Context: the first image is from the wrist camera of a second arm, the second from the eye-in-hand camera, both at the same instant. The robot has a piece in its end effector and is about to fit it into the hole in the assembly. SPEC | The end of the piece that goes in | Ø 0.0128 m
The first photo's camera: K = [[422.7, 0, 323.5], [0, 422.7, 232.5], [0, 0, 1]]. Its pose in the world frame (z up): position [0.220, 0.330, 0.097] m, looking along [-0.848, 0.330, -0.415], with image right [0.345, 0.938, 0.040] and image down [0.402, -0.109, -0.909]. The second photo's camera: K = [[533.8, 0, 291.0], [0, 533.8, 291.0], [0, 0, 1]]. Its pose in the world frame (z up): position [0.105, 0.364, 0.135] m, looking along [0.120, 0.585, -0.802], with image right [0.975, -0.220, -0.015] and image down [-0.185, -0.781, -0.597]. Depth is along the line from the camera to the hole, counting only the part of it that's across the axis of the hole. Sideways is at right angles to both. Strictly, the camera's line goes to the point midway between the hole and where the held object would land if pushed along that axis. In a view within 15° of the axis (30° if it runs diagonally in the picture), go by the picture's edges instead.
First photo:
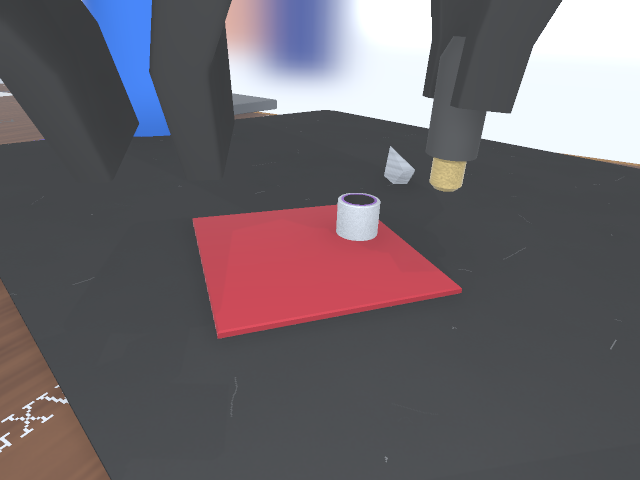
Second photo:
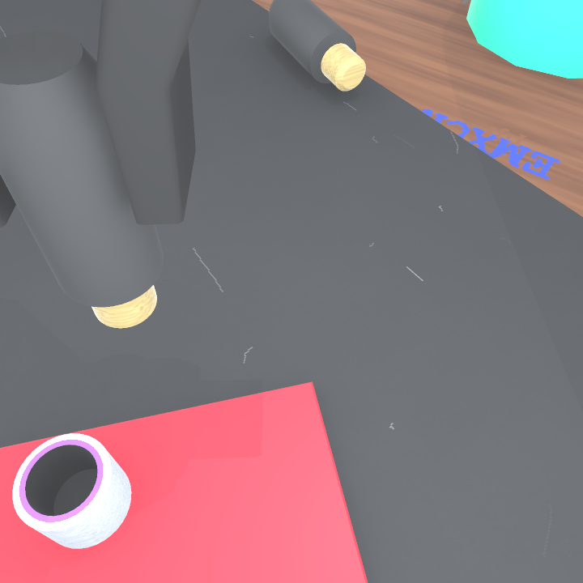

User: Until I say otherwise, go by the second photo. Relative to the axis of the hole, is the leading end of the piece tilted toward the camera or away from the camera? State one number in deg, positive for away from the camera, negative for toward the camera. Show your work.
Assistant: If it were straight, the piece would be seen about 39° from end-on
It's seen about 38° from end-on
Its rear end leans 39 - 38 = 1° toward the camera, so its leading end points away from the camera
Answer: 1
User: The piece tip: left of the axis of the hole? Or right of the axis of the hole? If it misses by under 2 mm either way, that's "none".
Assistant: Right
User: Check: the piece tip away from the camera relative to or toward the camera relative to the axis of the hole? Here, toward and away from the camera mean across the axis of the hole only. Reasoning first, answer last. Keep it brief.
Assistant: The second photo: leading end at (127, 307), hole at (61, 479)
The first photo: leading end at (444, 187), hole at (359, 199)
Let g be the gap along the axis, d the offset away from the second photo's camera, and s the offset to the right in the second photo
s ≈ 27.4 mm
In the second photo it looks 14.6 mm out along the axis: 0.48 g + 0.85 d - 0.22 s = 14.6
In the first photo it looks 7.2 mm out along the axis: 0.94 g + 0.27 d - 0.2 s = 7.2
Solving: g = 7.8 mm, d = 19.9 mm
Answer: Away
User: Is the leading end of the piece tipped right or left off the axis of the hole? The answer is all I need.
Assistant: Left
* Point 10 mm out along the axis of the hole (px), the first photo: (361, 176)
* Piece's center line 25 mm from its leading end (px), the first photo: (456, 125)
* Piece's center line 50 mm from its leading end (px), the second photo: (45, 93)
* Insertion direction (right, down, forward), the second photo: [0.01, 0.60, 0.80]
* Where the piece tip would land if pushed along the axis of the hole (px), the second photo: (136, 327)
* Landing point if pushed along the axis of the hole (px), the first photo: (441, 205)
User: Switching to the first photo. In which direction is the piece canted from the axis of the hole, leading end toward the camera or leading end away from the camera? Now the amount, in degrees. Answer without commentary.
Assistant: Away, 2°
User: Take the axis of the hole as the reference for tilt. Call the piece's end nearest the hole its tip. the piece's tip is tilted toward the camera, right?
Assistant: no
